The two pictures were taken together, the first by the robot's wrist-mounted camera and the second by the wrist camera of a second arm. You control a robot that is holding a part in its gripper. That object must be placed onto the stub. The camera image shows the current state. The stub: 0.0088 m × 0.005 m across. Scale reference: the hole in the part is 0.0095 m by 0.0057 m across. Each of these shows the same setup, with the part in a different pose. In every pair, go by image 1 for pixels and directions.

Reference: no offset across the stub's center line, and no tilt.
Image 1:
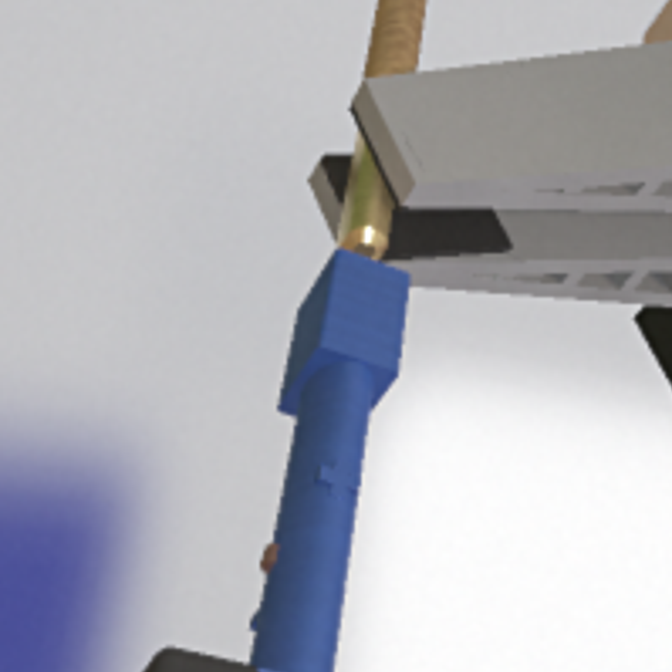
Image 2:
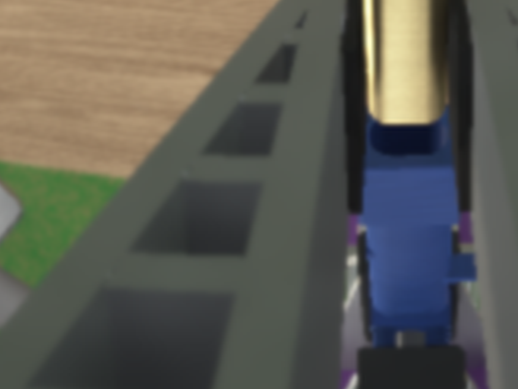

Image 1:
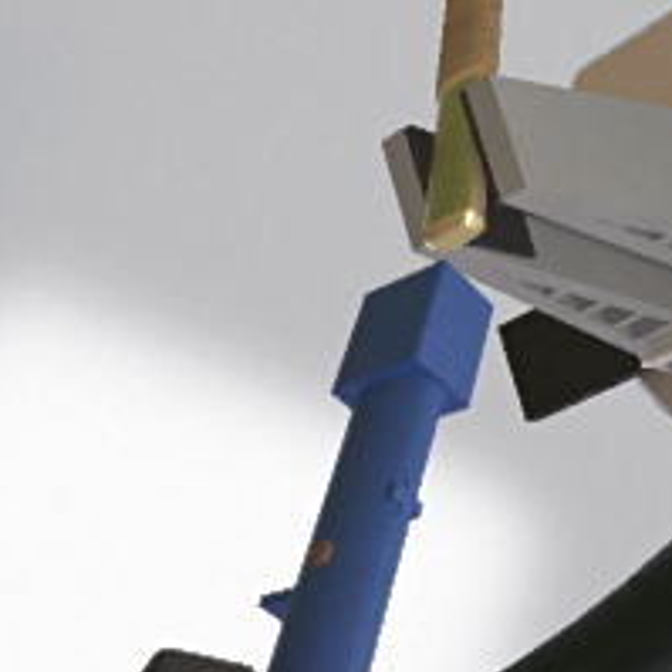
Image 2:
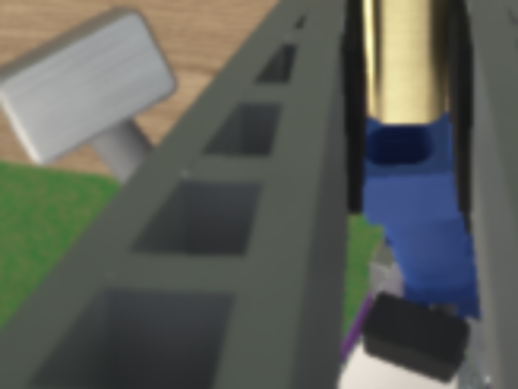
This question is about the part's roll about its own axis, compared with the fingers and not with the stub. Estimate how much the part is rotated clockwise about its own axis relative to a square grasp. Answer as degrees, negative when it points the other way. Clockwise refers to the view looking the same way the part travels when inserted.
+23
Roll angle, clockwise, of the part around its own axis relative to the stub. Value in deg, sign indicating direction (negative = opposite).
0
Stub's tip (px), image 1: (452, 238)
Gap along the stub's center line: 13.9 mm

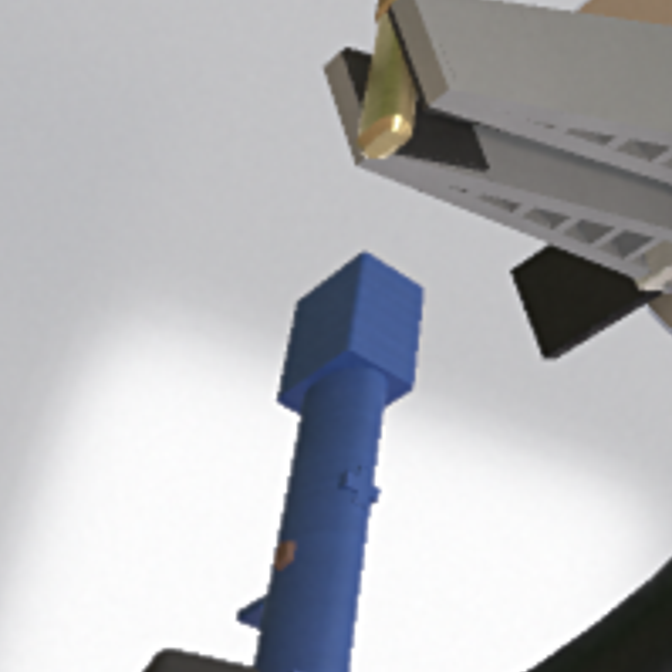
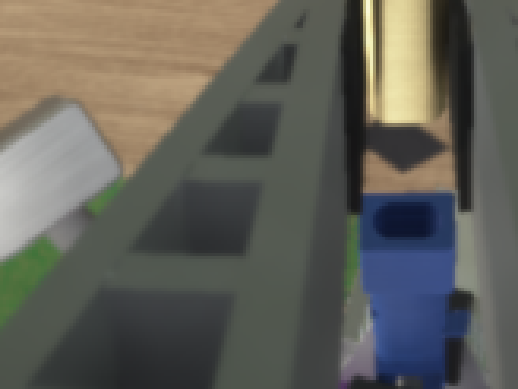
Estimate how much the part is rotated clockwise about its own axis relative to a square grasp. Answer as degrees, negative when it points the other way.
+16
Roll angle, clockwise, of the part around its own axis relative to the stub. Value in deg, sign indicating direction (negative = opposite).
0
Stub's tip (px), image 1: (382, 144)
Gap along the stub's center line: 27.1 mm

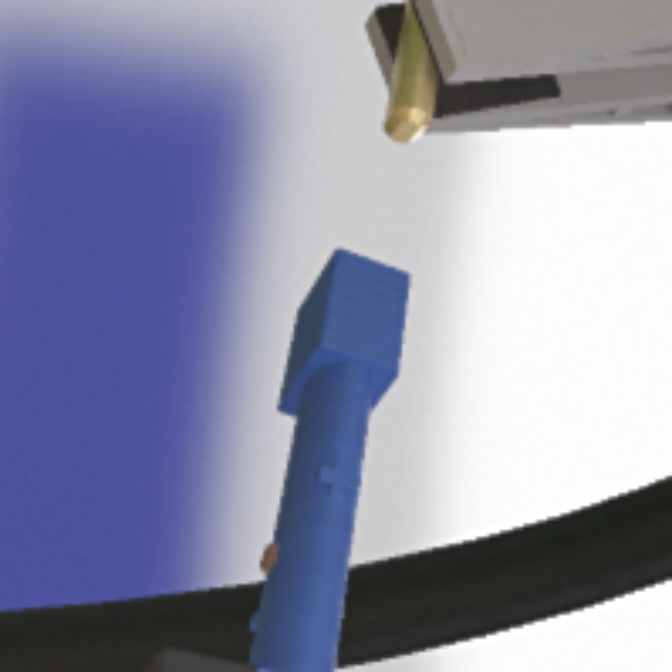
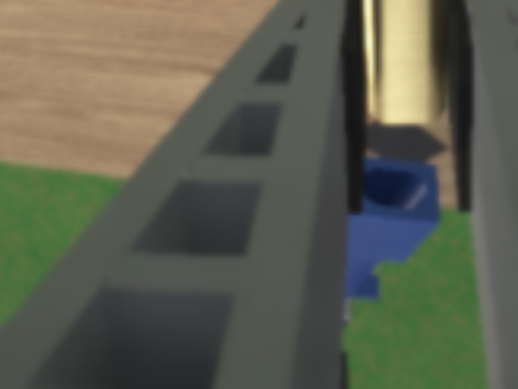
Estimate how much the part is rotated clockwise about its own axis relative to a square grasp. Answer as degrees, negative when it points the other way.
0
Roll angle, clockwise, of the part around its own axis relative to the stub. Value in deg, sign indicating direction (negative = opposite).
+2
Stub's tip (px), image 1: (405, 132)
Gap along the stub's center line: 23.8 mm

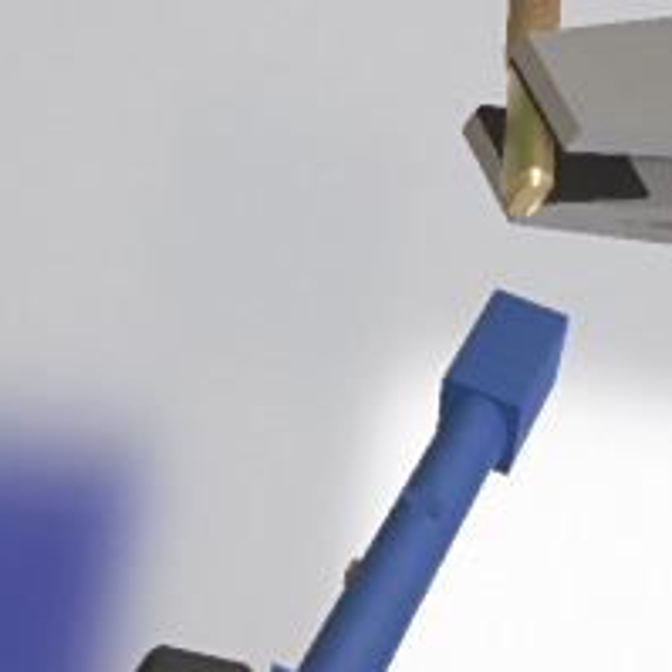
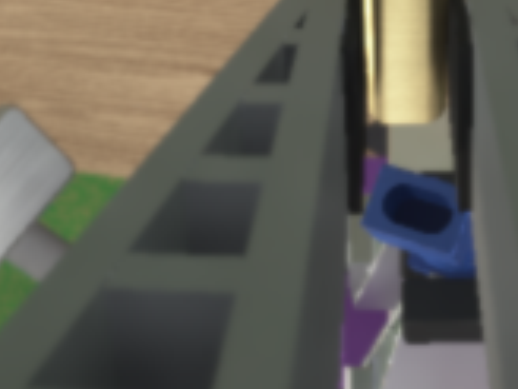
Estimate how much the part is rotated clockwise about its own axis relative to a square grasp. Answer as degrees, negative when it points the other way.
-23
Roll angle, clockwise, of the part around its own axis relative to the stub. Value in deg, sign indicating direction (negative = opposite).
-22
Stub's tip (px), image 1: (526, 199)
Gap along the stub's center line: 21.6 mm
